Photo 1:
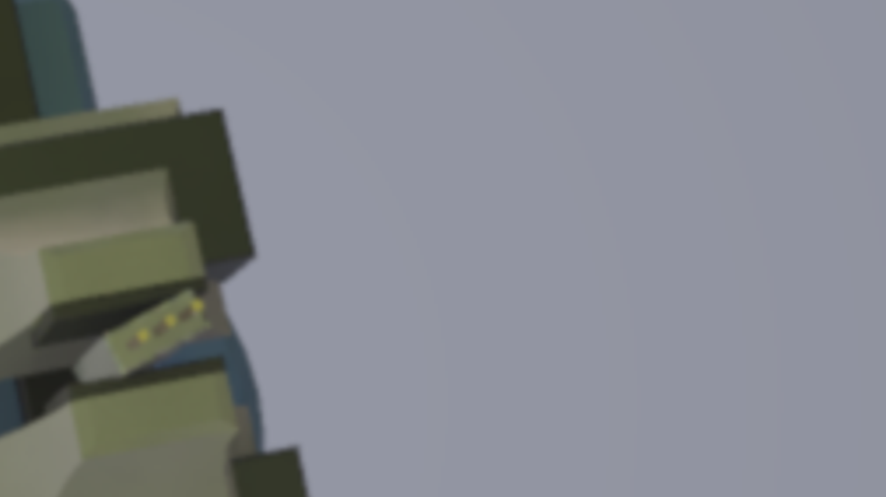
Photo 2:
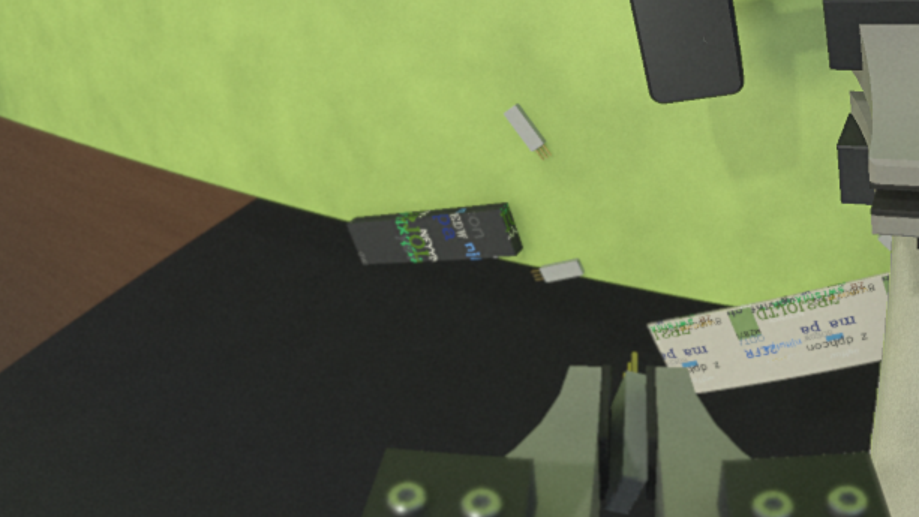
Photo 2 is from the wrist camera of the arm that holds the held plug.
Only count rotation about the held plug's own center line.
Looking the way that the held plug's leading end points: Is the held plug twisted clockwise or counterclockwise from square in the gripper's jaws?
clockwise
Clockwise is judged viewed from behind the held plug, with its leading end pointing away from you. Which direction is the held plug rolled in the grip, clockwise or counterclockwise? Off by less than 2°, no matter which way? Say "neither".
clockwise
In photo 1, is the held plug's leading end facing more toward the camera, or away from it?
toward
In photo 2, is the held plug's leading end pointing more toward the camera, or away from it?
away
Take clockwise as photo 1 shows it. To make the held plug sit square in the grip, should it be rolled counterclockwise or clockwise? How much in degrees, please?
18° clockwise
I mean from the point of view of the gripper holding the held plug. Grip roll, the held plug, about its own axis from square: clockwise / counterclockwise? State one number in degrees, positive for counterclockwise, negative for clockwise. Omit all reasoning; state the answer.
-18
